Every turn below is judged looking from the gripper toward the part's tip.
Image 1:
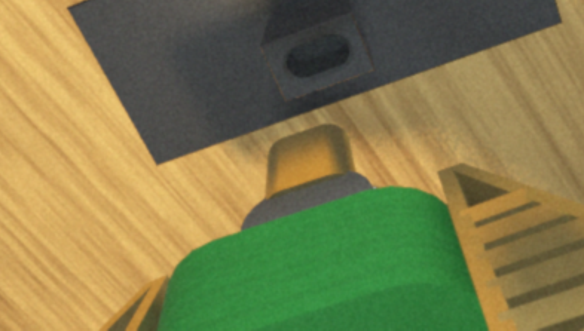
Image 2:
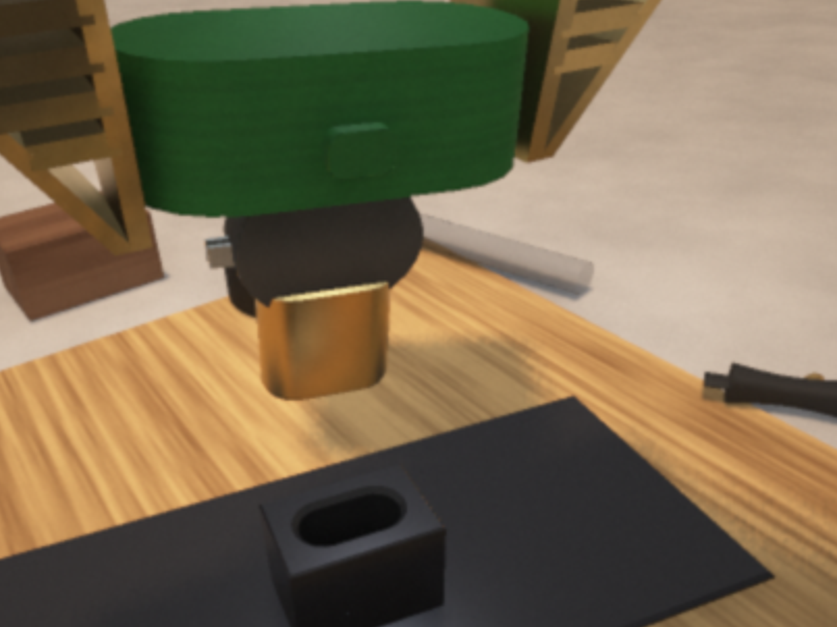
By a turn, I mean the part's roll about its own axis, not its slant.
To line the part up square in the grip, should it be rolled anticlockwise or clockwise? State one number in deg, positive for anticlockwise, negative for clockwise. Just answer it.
6
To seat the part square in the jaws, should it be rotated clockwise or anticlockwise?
anticlockwise
